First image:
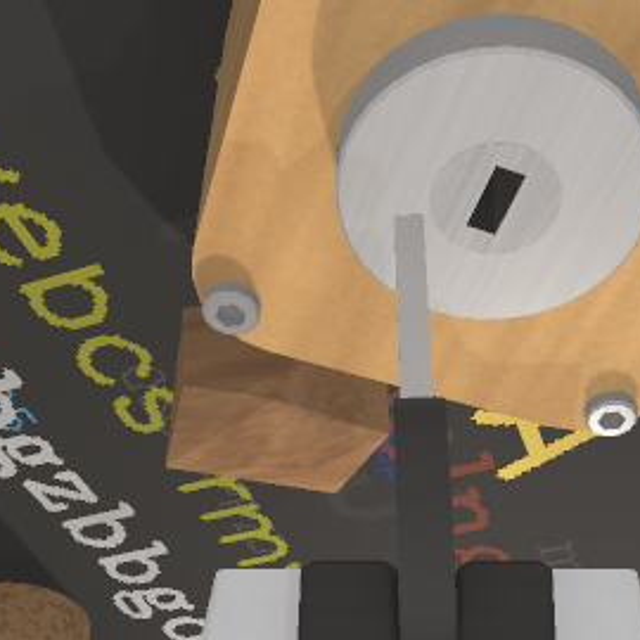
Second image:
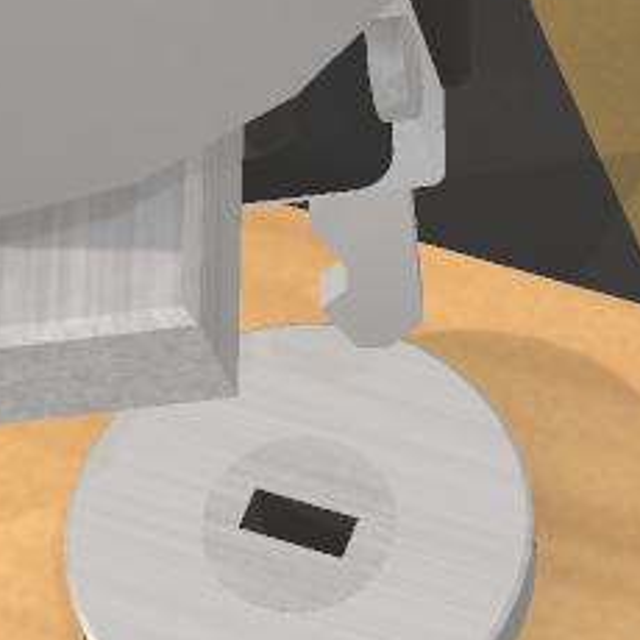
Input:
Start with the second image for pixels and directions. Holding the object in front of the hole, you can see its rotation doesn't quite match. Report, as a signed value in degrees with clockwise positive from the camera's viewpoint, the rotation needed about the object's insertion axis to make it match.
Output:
+21 degrees
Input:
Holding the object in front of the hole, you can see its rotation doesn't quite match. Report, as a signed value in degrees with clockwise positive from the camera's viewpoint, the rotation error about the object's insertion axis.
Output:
-21 degrees
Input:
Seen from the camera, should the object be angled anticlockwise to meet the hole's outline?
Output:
No
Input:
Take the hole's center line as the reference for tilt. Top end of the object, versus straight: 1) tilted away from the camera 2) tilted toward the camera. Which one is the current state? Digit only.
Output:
2
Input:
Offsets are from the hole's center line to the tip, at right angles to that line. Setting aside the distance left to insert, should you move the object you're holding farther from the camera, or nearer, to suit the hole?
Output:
Nearer
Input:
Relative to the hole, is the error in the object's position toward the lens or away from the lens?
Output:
Away from the lens
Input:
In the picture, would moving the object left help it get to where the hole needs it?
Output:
Yes
